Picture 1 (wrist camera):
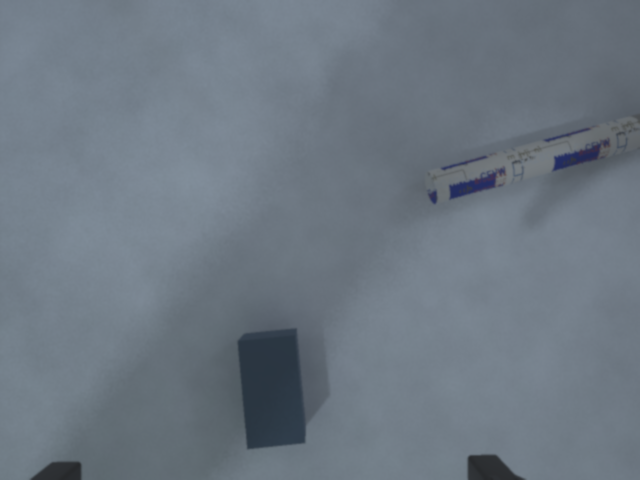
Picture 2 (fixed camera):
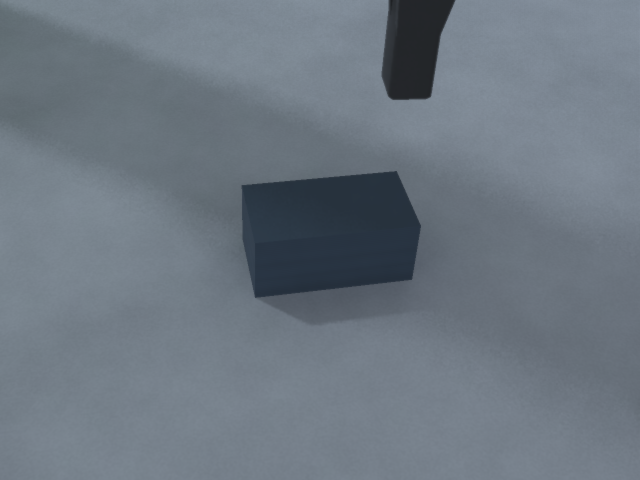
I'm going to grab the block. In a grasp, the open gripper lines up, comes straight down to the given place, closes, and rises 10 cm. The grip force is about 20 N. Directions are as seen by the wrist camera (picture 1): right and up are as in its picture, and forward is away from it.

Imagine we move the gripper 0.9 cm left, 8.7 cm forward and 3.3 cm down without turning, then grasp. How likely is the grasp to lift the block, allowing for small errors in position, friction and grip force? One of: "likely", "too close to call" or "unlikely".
unlikely

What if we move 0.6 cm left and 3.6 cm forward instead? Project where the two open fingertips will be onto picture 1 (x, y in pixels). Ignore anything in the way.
[115, 424] and [416, 419]

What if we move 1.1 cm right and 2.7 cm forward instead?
[158, 432] and [473, 427]

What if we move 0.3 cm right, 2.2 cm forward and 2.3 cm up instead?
[127, 365] and [456, 361]

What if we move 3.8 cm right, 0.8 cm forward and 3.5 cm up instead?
[232, 337] and [590, 333]
